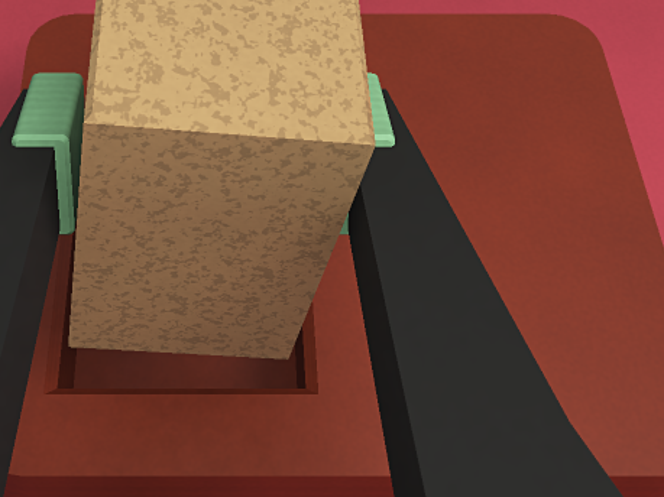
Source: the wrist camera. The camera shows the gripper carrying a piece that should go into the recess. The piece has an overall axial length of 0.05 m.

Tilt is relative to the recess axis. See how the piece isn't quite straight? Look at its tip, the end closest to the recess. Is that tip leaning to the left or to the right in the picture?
Left

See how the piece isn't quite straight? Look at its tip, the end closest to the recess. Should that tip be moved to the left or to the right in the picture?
Right

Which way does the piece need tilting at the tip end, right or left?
Right

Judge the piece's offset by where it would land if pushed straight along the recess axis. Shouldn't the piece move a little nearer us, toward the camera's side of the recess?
No

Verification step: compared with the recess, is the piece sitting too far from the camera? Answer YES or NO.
NO
